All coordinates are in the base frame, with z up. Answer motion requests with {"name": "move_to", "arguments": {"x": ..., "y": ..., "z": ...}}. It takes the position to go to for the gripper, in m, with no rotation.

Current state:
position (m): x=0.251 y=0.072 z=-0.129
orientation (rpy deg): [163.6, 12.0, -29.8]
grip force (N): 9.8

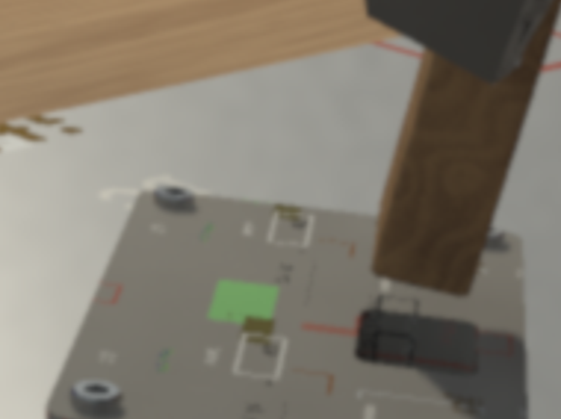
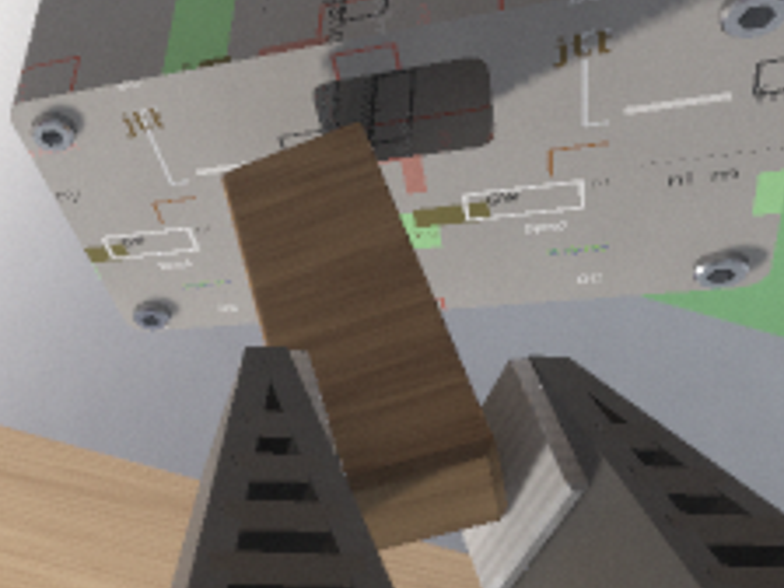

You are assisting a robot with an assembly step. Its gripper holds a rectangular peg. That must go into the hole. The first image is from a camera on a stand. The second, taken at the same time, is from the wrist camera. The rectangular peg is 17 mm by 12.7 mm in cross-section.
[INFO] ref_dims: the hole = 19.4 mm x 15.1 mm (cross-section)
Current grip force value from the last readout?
9.8 N
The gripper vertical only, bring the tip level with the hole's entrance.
{"name": "move_to", "arguments": {"x": 0.251, "y": 0.072, "z": -0.137}}
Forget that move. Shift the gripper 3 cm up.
{"name": "move_to", "arguments": {"x": 0.251, "y": 0.072, "z": -0.099}}
